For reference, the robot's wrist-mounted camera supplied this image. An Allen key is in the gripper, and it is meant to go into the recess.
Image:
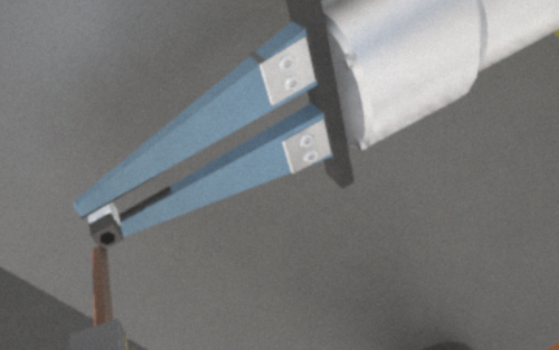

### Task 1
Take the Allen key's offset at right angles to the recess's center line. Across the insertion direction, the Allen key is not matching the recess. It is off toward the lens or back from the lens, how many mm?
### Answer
Back from the lens, 2 mm.
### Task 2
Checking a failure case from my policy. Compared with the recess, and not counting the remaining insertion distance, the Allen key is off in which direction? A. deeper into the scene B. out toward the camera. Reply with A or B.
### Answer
A
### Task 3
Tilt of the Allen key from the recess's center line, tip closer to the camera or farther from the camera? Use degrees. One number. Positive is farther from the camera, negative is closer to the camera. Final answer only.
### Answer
8
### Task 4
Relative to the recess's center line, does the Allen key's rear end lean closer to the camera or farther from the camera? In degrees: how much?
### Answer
closer, 8°
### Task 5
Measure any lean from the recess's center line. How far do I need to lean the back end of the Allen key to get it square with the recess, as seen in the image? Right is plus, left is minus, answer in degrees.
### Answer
3°
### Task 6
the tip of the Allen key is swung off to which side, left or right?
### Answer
right
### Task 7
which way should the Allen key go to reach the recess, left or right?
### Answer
right
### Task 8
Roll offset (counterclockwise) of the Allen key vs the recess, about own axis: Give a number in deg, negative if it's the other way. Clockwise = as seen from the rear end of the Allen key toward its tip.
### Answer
-7
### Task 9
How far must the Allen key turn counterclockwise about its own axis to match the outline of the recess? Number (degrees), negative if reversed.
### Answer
7
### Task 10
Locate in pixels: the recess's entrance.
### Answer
(107, 238)
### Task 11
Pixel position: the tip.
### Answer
(99, 251)
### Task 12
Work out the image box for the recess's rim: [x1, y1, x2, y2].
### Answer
[99, 231, 115, 245]
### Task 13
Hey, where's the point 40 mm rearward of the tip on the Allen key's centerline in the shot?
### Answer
(103, 312)
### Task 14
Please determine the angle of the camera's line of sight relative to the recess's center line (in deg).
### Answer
38°
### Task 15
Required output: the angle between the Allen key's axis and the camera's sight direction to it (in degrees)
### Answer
31°
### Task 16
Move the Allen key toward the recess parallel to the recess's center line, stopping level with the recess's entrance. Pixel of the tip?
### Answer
(98, 243)
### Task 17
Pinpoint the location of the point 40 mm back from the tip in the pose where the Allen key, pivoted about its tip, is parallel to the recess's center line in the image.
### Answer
(110, 323)
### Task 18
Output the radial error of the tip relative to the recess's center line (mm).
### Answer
4 mm
